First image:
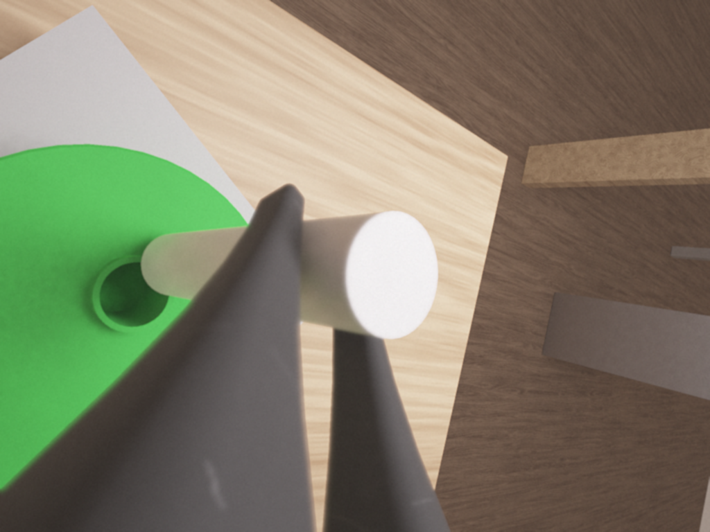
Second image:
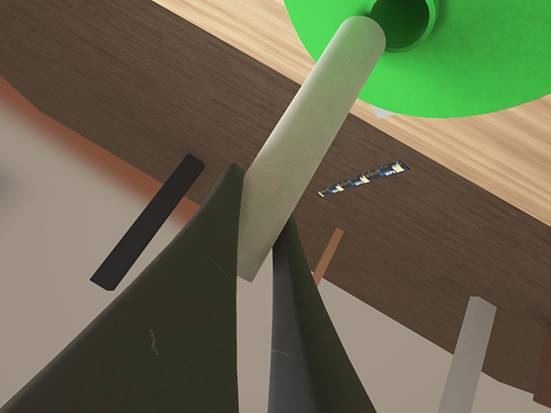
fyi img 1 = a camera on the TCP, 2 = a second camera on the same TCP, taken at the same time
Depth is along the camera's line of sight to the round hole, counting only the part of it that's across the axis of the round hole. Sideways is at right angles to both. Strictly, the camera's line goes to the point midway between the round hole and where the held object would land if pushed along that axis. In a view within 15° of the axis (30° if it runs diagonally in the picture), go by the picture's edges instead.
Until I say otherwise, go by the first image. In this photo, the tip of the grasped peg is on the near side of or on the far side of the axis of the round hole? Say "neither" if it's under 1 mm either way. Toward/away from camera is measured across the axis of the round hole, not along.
Far side

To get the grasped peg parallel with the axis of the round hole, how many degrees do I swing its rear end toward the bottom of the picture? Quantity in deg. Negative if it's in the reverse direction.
+5

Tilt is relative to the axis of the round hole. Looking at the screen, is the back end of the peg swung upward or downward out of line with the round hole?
upward
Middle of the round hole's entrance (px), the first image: [135, 294]
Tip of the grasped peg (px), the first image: [173, 264]
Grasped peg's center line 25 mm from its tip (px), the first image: [204, 266]
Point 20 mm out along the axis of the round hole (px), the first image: [154, 305]
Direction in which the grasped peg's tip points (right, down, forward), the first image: [-0.63, -0.02, 0.77]
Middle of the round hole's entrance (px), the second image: [397, 20]
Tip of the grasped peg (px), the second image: [360, 41]
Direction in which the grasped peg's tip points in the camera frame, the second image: [0.49, -0.84, 0.23]
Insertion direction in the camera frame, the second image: [0.49, -0.82, 0.31]
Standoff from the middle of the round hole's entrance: 2.0 mm
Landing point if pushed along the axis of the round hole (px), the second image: [362, 38]
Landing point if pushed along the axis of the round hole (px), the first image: [171, 264]
